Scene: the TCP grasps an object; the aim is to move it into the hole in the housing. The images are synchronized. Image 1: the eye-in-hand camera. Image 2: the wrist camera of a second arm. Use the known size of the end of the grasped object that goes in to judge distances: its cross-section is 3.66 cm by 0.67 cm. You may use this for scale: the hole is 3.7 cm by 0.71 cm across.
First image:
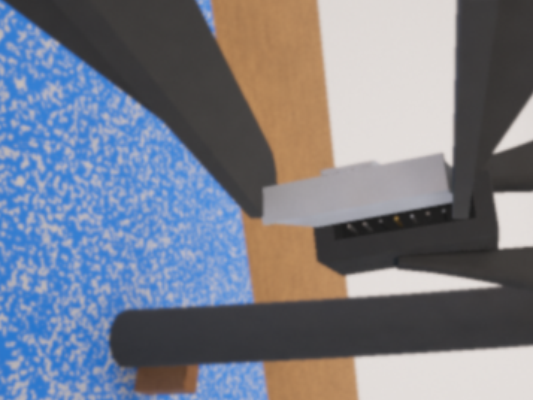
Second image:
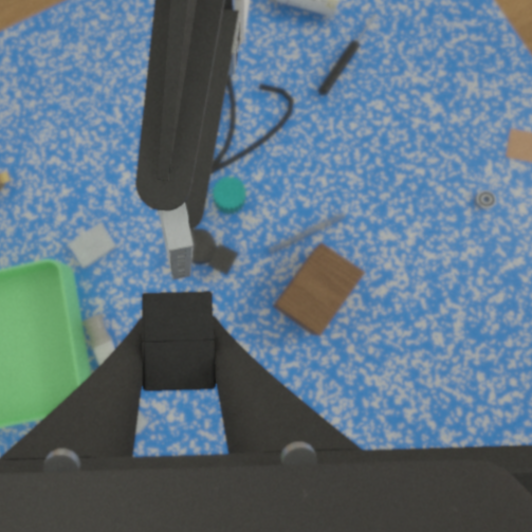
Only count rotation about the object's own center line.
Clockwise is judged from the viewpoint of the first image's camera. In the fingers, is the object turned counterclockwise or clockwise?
counterclockwise

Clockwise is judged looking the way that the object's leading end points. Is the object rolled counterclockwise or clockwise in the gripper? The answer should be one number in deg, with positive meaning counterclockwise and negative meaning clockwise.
10

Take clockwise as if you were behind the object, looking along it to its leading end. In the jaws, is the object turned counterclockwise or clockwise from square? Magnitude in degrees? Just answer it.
10 deg counterclockwise
